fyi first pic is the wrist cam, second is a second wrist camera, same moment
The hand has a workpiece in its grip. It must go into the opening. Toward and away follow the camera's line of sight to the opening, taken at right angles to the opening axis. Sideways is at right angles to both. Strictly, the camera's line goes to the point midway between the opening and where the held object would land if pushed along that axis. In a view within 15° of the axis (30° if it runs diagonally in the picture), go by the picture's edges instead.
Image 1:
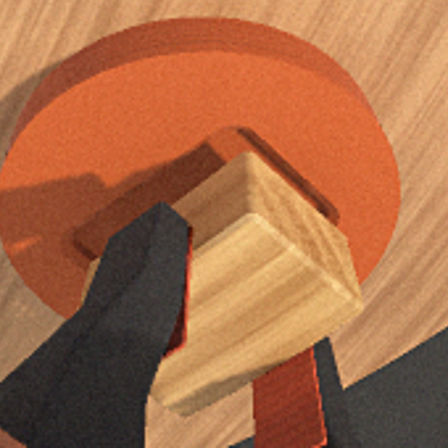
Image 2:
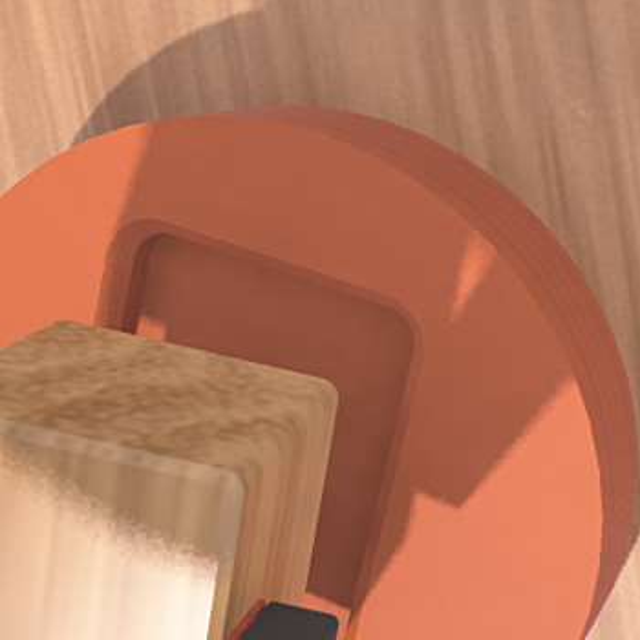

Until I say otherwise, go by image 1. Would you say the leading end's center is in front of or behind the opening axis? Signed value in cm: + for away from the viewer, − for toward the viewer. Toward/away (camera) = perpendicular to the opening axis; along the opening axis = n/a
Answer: -0.24

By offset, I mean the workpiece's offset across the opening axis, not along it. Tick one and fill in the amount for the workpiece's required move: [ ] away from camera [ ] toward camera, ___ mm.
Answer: Away from camera, 2.4 mm

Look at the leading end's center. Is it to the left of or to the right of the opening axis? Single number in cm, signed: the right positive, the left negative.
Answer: 0.31

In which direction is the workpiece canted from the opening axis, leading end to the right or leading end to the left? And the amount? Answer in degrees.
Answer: 4° right

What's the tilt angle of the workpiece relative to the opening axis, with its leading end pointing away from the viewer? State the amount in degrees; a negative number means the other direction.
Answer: 7

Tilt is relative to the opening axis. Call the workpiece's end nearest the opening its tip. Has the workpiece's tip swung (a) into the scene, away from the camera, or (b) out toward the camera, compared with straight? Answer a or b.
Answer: a

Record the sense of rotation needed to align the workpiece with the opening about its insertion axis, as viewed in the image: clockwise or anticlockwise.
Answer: clockwise

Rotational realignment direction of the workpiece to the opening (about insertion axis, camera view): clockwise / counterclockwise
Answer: clockwise

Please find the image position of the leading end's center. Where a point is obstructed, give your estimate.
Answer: (216, 255)

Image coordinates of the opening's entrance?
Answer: (199, 236)

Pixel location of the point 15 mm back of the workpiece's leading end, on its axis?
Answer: (216, 301)

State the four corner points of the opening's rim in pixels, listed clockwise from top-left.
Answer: (61, 244), (235, 126), (337, 220), (168, 324)

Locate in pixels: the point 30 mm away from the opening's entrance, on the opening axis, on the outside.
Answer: (208, 341)

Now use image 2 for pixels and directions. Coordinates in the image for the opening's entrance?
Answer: (228, 467)

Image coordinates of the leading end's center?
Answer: (172, 532)

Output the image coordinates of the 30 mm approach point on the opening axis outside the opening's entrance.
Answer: (28, 592)

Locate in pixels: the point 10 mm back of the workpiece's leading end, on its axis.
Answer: (121, 581)

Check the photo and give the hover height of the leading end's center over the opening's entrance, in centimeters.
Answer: 0.89

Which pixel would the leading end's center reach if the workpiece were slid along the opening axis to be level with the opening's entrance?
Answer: (222, 498)

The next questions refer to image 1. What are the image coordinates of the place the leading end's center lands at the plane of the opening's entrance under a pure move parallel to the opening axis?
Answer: (213, 226)

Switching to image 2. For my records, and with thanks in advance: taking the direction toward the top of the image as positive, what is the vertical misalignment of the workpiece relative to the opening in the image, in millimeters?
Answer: -2.7 mm

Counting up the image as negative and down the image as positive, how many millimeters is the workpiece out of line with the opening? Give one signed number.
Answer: +2.7 mm
